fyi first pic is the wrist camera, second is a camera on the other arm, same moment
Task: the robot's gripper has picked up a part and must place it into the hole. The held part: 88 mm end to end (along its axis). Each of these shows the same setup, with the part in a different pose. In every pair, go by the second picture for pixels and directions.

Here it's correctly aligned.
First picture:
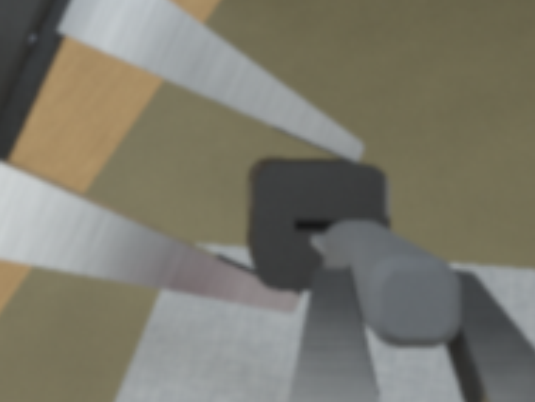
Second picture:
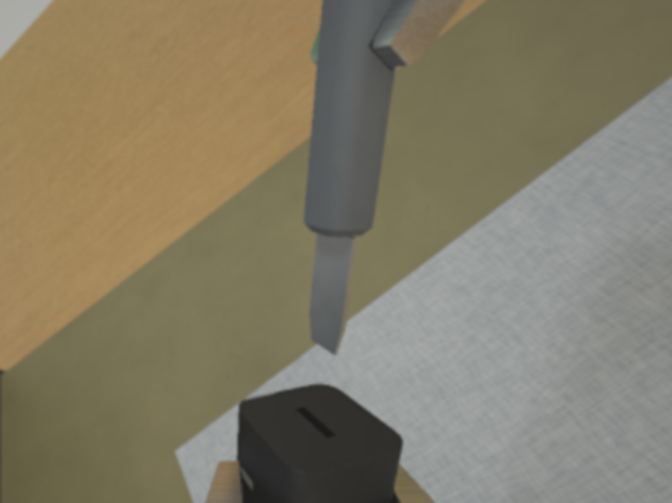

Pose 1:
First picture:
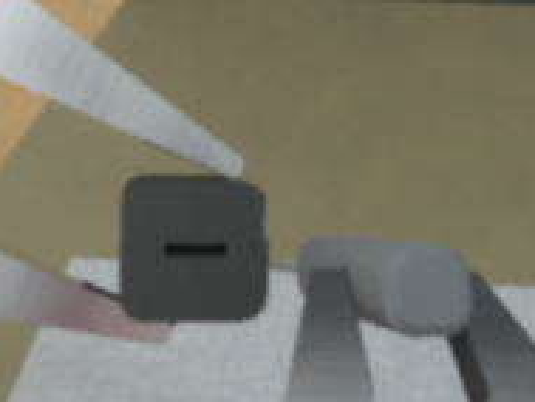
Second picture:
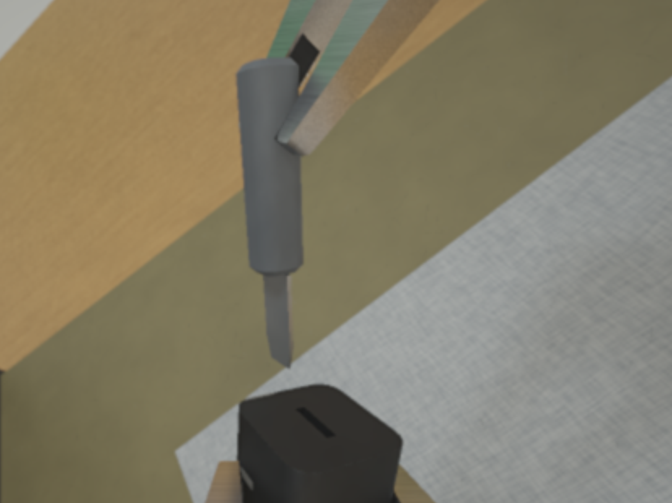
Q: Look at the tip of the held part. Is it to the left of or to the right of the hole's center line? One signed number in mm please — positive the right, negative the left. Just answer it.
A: -12.3
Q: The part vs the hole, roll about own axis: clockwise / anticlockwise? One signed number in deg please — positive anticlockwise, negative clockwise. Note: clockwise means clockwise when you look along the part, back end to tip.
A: 1.0
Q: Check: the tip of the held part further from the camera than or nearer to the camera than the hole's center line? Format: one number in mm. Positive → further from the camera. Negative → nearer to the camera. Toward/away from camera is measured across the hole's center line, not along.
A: 21.6

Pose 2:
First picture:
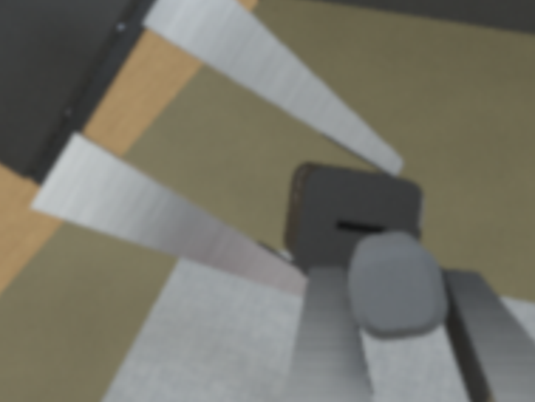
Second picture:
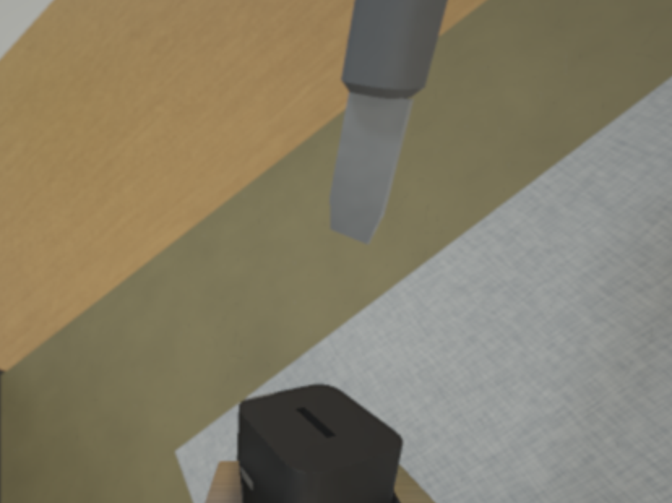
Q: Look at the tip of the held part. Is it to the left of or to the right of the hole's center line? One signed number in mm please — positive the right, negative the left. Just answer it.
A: 3.1
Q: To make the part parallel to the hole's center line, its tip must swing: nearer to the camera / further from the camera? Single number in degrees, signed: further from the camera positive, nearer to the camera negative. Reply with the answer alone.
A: -10.8
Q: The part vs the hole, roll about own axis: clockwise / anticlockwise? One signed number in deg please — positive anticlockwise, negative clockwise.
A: 17.4
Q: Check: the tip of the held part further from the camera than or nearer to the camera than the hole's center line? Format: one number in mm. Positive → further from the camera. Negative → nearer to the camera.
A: -1.2

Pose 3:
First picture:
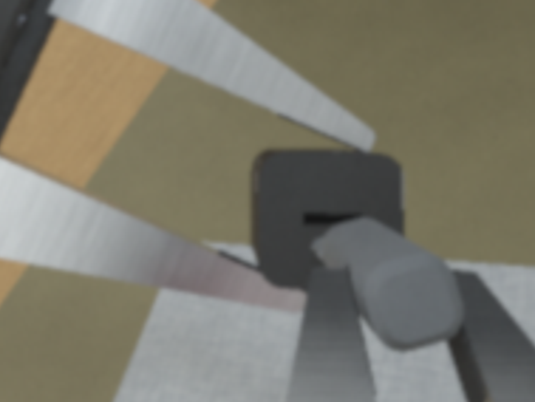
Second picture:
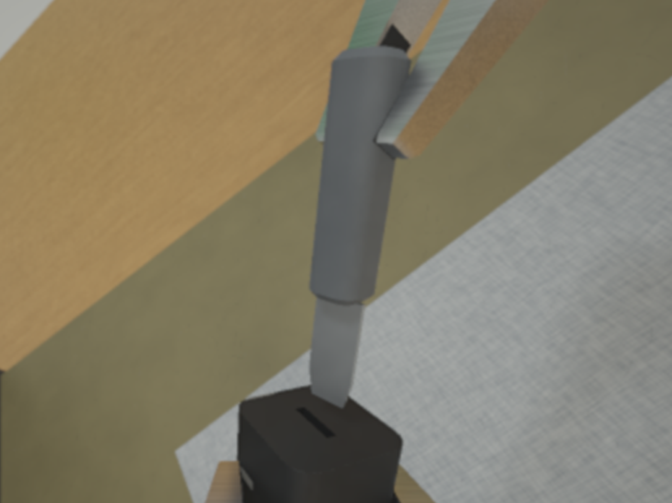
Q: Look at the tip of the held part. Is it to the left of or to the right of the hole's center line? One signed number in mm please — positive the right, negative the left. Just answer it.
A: 2.7
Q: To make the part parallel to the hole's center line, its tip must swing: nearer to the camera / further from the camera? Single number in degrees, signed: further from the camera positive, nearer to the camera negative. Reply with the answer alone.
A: 0.0
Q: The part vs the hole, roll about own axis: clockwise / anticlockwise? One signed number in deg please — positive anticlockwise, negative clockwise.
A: 16.6
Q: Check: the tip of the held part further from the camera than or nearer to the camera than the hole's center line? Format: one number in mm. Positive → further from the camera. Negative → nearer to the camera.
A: 2.0
